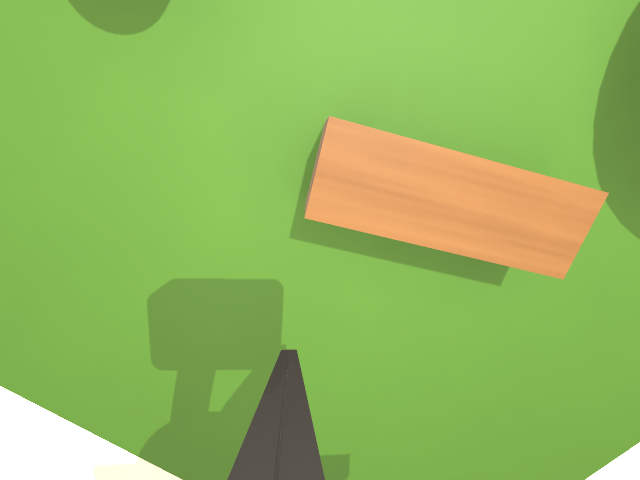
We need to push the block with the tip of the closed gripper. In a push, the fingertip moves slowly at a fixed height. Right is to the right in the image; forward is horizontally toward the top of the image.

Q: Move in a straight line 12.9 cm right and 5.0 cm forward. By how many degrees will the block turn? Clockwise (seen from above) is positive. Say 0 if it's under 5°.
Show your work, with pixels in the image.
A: The push goes from (289, 356) to (628, 237).
In the image, it goes mostly right.
The center of mass is at (440, 198). Projected to the push's height, it's at (450, 202).
The push's line passes below the center of mass.
Pushing right, below the center of mass, turns it counterclockwise.
Answer: -11
